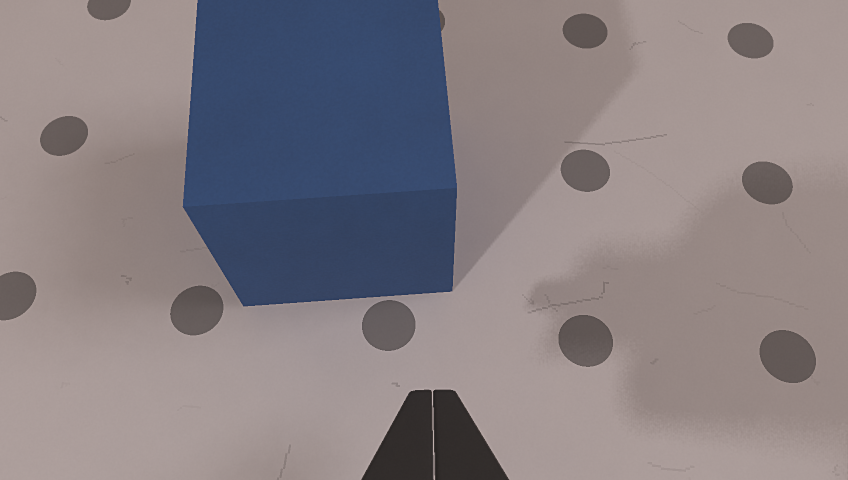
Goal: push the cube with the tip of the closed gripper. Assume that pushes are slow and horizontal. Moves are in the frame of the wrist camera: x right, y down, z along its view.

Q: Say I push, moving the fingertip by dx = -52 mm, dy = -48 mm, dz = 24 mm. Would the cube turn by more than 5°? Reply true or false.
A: true
